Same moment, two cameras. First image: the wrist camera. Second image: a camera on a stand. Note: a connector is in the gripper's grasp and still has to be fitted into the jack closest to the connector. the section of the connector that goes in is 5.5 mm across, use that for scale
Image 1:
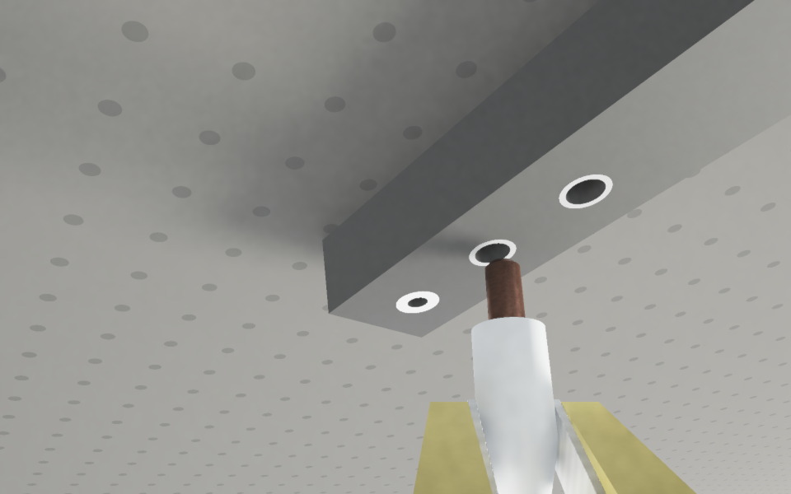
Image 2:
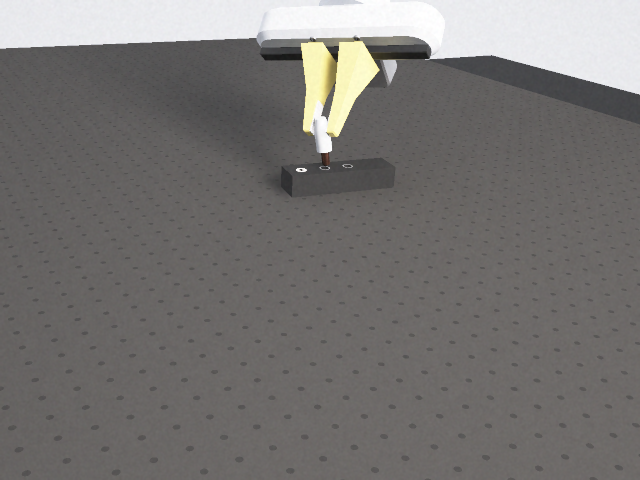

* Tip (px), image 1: [501, 263]
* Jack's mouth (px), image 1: [492, 253]
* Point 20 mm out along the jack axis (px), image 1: [524, 369]
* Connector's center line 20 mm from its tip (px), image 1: [513, 390]
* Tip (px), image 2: [326, 164]
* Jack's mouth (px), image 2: [324, 168]
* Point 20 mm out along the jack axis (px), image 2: [326, 140]
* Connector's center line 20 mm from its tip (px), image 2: [323, 138]
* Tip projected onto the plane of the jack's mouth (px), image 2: [326, 168]
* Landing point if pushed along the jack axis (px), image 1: [498, 251]

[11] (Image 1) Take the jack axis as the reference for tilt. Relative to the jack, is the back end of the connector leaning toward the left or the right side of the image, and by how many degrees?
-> Toward the left side, 9 degrees

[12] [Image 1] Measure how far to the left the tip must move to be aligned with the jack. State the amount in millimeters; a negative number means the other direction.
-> 1

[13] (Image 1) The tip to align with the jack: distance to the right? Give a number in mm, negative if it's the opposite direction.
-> -1

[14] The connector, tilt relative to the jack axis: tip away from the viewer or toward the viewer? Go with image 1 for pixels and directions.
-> Toward

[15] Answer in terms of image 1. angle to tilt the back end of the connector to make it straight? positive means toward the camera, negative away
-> +4°

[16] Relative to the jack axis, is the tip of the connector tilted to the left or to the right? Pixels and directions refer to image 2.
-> Right
